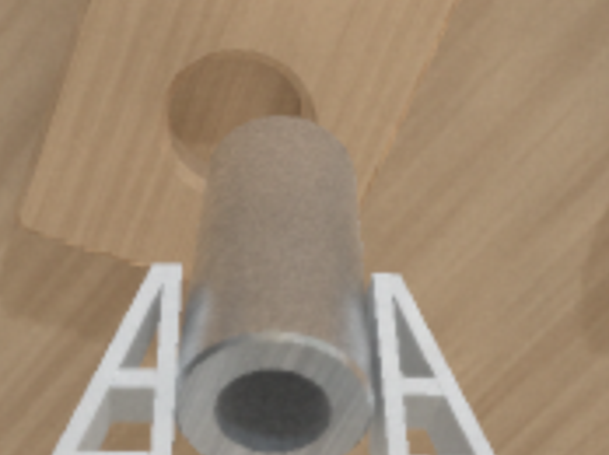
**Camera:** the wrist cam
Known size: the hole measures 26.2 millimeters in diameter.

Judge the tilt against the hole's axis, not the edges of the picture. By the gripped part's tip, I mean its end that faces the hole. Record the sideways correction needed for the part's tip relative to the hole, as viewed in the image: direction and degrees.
Left, 6°
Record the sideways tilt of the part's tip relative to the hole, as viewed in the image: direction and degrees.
Right, 6°
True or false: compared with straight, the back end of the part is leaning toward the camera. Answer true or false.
false
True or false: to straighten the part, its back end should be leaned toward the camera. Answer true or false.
true
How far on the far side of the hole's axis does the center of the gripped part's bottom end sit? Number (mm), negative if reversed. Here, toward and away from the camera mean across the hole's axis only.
0.9
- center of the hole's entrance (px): (237, 127)
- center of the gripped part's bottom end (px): (281, 181)
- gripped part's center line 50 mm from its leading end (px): (273, 398)
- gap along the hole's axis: 26.0 mm
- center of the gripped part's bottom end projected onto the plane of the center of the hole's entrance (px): (272, 128)
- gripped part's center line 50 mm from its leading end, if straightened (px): (308, 345)
